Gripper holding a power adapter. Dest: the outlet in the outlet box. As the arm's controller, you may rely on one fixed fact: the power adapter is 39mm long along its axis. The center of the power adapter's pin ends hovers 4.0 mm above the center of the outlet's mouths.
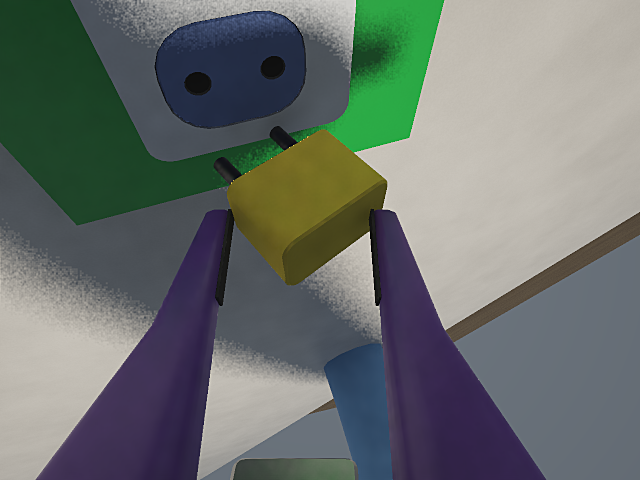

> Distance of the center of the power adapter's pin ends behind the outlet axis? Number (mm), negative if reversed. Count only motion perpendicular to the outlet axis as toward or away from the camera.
19.7
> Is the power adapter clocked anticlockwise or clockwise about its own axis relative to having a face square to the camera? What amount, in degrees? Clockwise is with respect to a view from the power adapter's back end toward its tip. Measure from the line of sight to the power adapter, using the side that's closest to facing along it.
clockwise, 24 degrees
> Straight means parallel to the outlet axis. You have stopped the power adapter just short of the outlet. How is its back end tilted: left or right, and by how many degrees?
Right, 20°
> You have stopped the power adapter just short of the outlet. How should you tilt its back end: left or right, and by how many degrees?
Left, 20°
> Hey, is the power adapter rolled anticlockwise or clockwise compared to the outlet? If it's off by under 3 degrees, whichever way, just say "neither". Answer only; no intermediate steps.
neither
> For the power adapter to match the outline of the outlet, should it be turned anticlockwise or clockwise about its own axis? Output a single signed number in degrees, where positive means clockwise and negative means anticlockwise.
0
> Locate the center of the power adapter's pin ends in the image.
[247, 146]
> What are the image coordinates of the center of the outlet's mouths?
[236, 75]
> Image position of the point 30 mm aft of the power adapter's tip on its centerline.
[314, 211]
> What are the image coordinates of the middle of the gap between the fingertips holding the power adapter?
[301, 213]
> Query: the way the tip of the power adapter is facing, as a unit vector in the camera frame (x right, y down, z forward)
[-0.64, -0.65, 0.41]
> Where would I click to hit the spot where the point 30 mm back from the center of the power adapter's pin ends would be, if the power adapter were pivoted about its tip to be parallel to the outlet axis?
[277, 229]
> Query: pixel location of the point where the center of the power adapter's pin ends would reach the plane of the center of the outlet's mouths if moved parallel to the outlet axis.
[244, 137]
